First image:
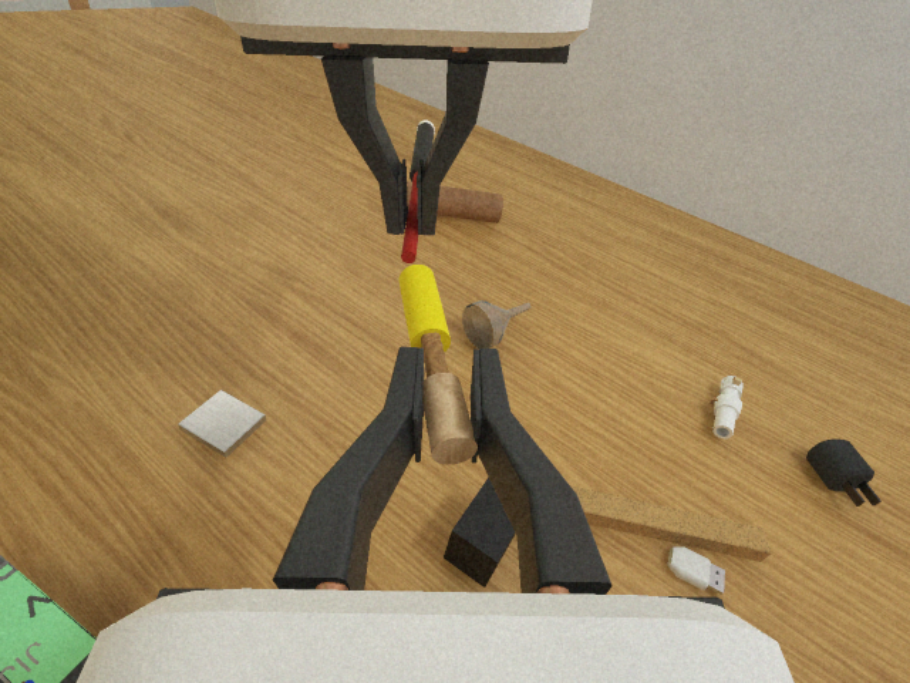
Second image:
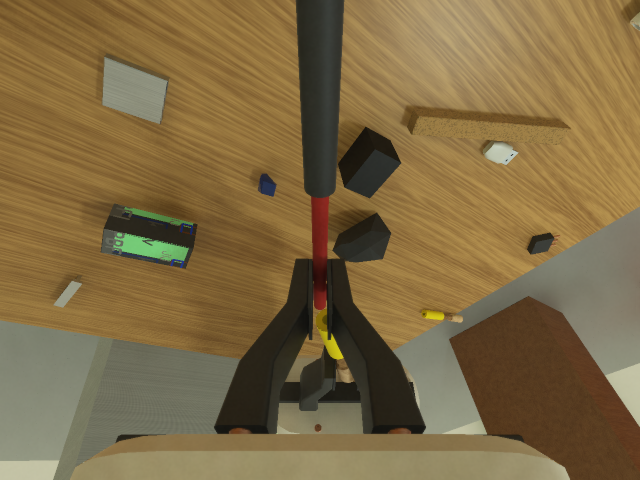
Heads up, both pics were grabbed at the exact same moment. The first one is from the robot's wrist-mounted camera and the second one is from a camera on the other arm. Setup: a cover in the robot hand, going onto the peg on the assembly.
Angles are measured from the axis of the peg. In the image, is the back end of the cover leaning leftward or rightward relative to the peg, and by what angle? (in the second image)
Rightward, 11°

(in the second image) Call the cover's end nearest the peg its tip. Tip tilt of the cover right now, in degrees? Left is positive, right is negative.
+11°

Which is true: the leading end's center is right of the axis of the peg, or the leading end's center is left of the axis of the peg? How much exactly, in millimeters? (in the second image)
3.8 mm right
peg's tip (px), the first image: [408, 257]
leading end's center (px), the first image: [416, 278]
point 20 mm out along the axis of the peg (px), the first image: [404, 290]
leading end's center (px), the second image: [327, 319]
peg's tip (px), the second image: [319, 304]
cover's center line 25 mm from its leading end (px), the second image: [336, 341]
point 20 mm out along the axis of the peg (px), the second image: [319, 325]
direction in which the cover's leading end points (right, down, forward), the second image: [-0.19, -0.65, -0.74]
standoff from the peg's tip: 13.4 mm
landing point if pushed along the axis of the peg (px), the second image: [328, 305]
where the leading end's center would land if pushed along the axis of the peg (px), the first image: [418, 257]

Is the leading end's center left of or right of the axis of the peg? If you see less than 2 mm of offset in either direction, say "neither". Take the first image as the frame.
right

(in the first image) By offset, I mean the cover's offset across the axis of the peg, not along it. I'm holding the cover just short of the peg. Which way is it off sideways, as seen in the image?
Right.
